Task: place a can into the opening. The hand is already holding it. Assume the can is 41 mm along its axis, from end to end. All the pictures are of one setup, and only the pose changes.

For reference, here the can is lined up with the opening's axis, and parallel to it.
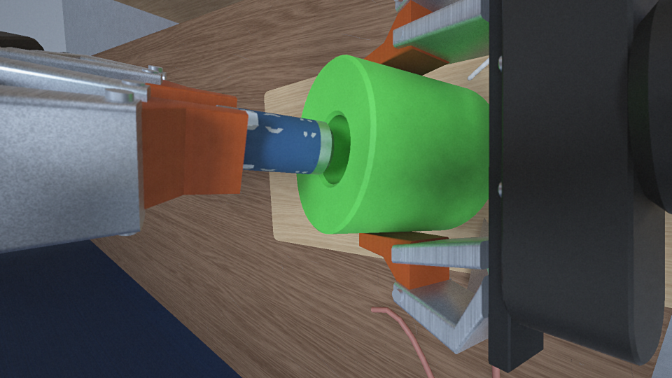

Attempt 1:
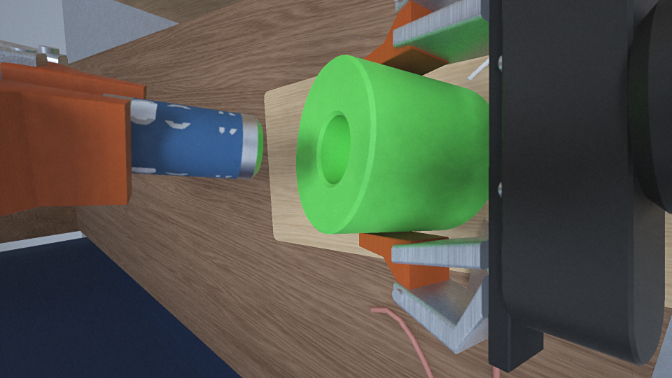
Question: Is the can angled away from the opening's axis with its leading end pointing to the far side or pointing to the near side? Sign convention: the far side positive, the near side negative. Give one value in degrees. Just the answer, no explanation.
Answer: 0
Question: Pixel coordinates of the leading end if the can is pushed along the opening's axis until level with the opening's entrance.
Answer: (339, 156)
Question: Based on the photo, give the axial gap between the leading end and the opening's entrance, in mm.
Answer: 29.6

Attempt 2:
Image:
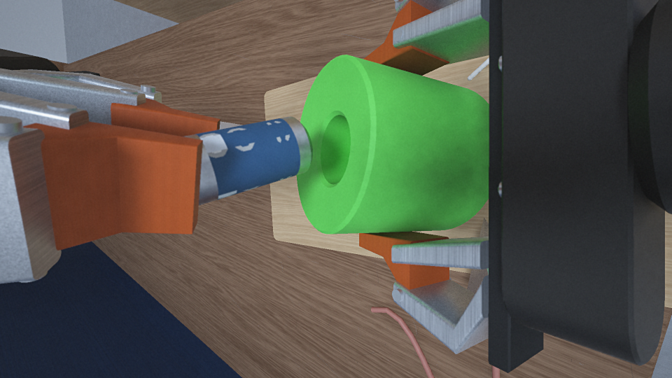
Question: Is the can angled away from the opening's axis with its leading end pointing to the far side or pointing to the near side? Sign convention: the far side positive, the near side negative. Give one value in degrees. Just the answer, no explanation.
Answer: 10
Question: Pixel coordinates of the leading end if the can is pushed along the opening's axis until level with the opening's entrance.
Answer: (335, 148)
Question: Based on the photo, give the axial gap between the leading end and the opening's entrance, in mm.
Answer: 13.8

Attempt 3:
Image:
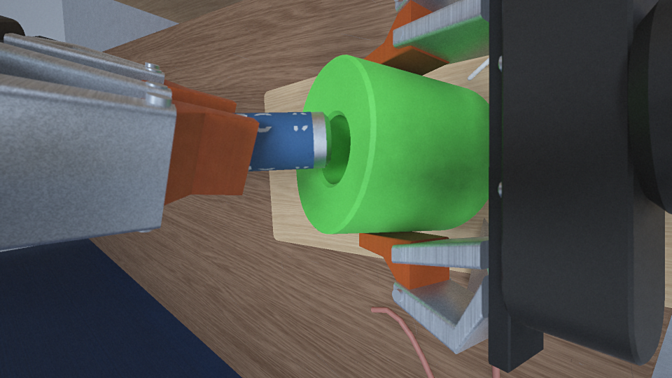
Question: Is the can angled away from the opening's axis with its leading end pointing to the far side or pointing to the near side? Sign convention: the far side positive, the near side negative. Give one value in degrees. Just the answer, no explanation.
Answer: -17
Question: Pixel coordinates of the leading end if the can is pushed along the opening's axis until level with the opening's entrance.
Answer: (338, 141)
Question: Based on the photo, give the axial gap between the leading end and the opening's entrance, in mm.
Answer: 4.0

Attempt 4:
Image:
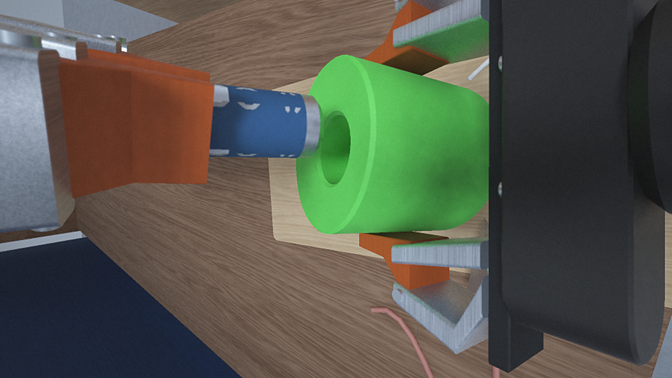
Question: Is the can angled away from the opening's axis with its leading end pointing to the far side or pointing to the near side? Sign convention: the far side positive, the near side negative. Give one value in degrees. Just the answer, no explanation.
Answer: 0
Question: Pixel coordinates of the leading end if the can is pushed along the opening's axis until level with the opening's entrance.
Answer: (347, 132)
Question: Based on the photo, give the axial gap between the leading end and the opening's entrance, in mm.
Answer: 12.6
